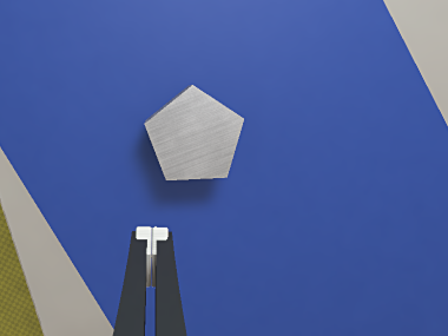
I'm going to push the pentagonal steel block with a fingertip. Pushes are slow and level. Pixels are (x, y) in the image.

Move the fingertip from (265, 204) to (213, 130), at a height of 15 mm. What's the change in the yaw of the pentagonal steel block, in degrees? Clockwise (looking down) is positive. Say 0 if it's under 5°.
-13

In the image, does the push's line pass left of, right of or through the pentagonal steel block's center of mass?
Right of it

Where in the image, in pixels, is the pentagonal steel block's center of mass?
(192, 134)

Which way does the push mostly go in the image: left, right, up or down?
up
